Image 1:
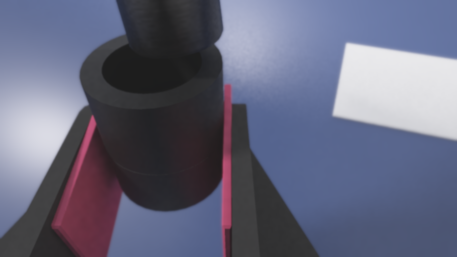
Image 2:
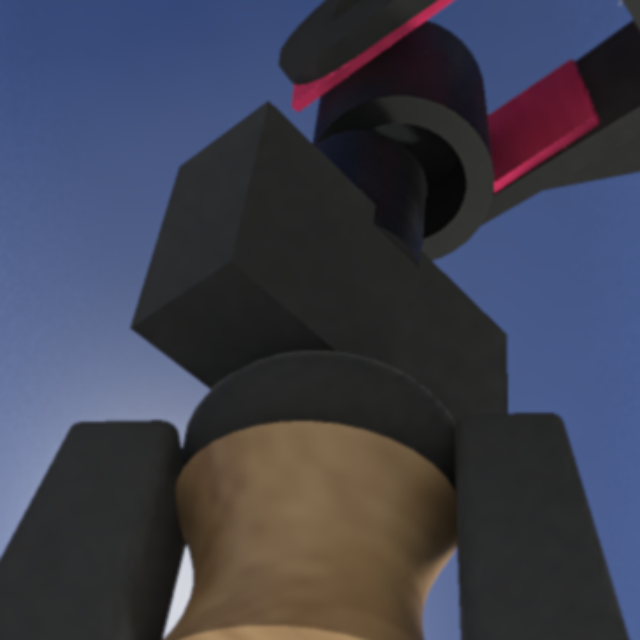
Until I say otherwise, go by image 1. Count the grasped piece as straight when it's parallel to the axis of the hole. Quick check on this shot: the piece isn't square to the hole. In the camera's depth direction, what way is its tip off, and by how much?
Toward the camera, 8.8°
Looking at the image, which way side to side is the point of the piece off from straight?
Right
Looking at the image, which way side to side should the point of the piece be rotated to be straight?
Left
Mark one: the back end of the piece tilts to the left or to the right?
left
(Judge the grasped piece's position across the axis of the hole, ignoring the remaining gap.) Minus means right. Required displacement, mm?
4 mm
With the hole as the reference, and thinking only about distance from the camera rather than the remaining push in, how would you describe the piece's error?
Further from the camera than the target
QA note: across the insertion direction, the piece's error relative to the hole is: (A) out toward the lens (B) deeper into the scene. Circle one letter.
B
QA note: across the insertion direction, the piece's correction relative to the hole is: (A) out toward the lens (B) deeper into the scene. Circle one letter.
A
